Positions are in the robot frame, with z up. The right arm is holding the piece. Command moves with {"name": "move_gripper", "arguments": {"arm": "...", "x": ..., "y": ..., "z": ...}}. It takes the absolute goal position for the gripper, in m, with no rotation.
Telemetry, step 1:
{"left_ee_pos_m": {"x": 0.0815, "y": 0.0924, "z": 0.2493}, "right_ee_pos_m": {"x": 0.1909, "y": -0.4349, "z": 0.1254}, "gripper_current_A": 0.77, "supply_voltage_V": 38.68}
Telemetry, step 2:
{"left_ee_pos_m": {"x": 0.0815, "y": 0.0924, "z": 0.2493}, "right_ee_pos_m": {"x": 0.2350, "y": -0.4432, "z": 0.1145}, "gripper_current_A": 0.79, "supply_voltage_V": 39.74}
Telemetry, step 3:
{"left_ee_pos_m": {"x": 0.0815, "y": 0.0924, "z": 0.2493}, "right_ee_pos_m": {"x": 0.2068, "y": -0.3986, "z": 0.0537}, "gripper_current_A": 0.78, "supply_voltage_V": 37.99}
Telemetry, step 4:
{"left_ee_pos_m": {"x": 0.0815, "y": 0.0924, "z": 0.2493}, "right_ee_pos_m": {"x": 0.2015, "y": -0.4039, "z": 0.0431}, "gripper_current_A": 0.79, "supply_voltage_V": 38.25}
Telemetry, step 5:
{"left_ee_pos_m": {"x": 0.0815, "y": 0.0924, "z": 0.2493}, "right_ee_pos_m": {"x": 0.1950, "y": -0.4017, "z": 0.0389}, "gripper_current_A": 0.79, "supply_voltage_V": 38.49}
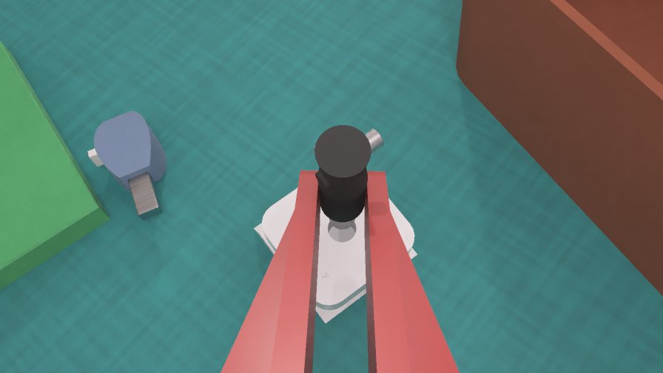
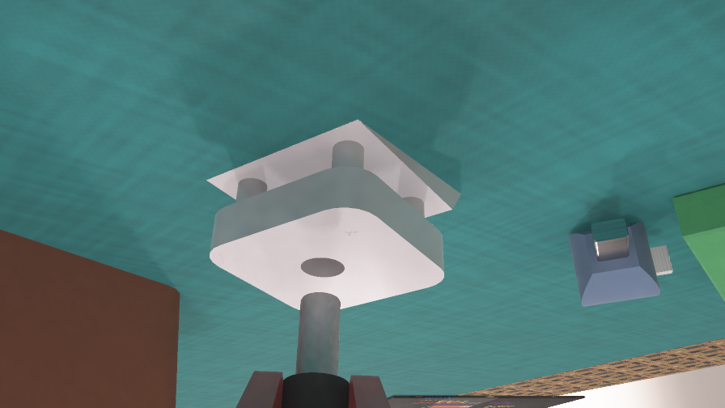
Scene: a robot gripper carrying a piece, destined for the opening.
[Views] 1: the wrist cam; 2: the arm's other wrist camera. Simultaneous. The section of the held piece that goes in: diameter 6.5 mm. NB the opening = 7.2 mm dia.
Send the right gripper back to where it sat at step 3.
{"name": "move_gripper", "arguments": {"arm": "right", "x": 0.2068, "y": -0.3986, "z": 0.0537}}
